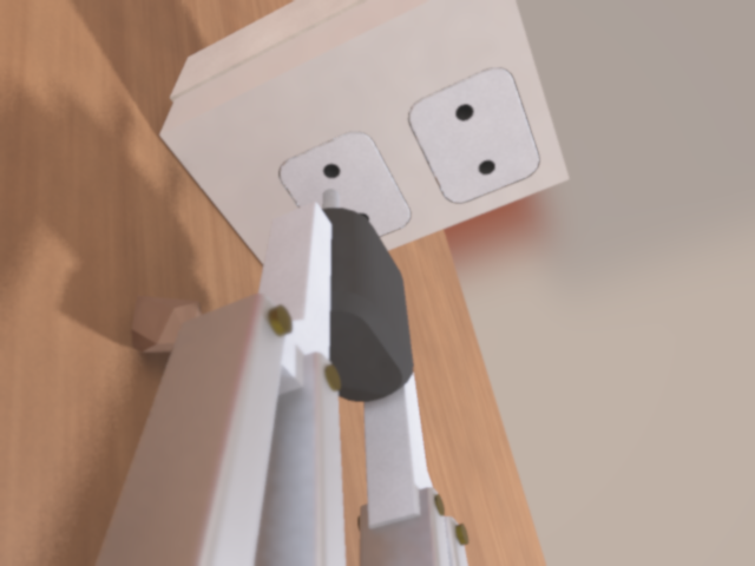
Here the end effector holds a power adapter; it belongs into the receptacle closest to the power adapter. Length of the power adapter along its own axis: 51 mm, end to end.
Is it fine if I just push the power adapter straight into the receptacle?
Yes. It's lined up and straight, so guide it straight in.
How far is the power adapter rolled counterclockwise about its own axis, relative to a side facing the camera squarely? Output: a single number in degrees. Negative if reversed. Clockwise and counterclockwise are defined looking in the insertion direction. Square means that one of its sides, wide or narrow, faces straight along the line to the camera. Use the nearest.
26
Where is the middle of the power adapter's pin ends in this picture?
[346, 219]
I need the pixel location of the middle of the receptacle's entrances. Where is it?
[347, 196]
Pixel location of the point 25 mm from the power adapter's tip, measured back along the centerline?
[348, 279]
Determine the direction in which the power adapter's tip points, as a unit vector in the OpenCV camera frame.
[-0.05, -0.67, 0.74]
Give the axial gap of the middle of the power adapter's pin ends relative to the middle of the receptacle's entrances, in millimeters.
12.0
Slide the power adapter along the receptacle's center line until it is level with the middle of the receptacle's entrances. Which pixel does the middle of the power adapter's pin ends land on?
[346, 195]
